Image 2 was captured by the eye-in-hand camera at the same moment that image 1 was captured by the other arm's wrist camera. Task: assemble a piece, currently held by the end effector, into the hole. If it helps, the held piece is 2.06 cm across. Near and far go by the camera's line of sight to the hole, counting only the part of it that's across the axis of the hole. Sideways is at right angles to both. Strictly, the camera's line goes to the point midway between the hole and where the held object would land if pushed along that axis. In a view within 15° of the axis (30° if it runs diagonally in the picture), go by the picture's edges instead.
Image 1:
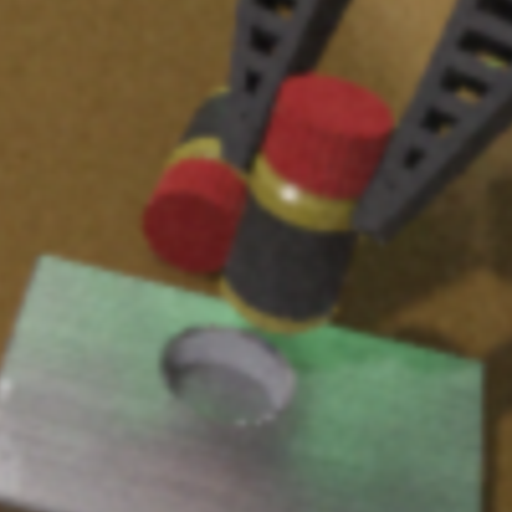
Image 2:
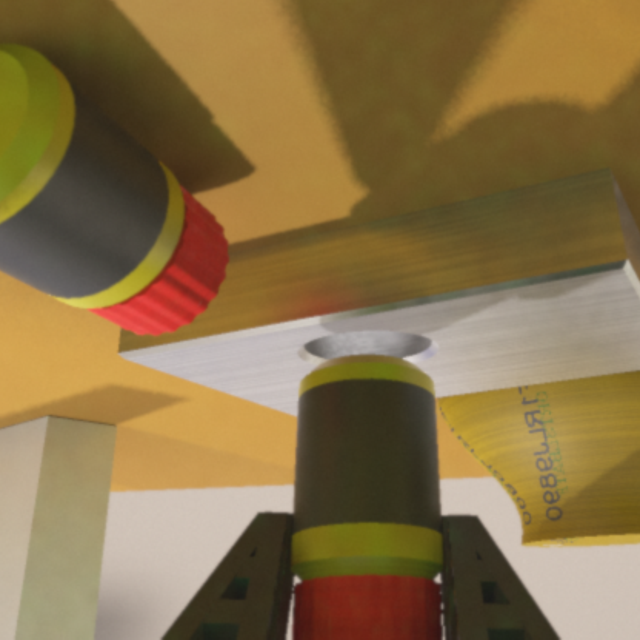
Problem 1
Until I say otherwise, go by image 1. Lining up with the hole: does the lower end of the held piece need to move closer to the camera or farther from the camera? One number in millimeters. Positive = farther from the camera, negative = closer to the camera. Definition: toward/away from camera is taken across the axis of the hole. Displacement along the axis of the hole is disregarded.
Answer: -12.4
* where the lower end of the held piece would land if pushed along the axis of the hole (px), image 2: (365, 329)
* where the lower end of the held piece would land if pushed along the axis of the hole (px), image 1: (264, 334)
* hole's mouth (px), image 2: (368, 351)
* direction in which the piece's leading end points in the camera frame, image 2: [-0.01, -0.82, 0.57]
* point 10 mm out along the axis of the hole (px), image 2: (370, 411)
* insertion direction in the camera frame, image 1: [-0.07, 0.79, 0.60]
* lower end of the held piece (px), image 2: (366, 374)
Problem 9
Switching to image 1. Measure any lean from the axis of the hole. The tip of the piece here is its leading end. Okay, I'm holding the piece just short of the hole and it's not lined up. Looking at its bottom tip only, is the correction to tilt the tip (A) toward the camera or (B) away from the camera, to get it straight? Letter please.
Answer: B
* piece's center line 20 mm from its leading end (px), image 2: (367, 513)
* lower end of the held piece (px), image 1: (273, 304)
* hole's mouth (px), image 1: (227, 372)
